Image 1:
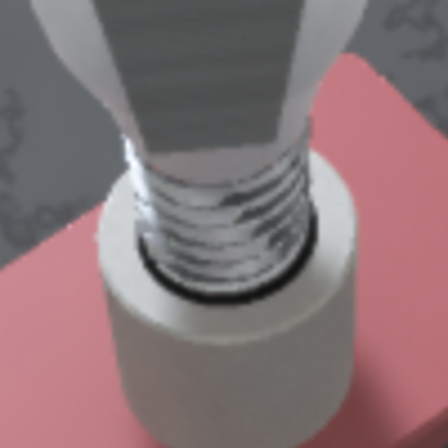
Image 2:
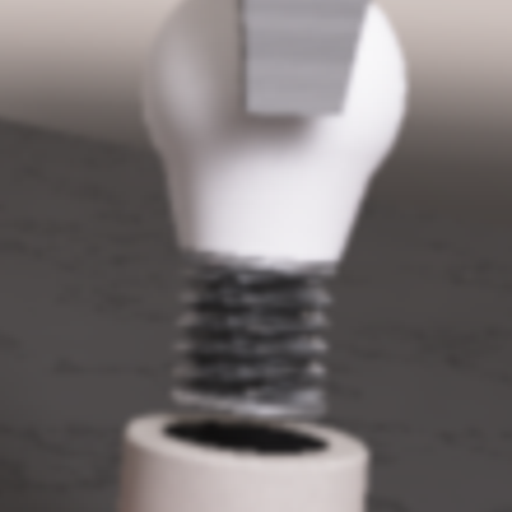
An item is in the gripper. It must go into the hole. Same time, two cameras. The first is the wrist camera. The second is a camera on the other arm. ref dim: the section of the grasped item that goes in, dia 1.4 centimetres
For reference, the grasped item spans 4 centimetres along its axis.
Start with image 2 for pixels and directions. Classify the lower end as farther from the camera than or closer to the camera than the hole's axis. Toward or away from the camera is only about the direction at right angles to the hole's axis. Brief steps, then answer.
Image 2: lower end at (245, 408), hole at (245, 437)
Image 1: lower end at (226, 222), hole at (226, 230)
Let g be the gap along the axis, d the offset away from image 2's camera, and s the offset to the right in image 2
s ≈ -0.1 mm
In image 2 it looks 2.6 mm out along the axis: 0.98 g + 0.19 d = 2.6
In image 1 it looks 0.5 mm out along the axis: 0.65 g - 0.76 d + 0.08 s = 0.5
Solving: g = 2.4 mm, d = 1.4 mm
Answer: Farther
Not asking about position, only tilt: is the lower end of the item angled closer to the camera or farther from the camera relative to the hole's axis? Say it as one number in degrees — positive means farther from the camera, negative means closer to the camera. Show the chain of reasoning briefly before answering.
If it were straight, the item would be seen about 80° from end-on
It's seen about 84° from end-on
Its rear end leans 84 - 80 = 4° farther from the camera, so its lower end points closer to the camera
Answer: -4
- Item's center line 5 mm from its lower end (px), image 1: (222, 181)
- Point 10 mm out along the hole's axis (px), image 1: (220, 138)
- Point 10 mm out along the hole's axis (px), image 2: (253, 327)
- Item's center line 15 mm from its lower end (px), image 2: (259, 242)
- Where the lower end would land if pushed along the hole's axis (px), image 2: (243, 434)
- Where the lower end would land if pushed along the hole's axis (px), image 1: (227, 243)
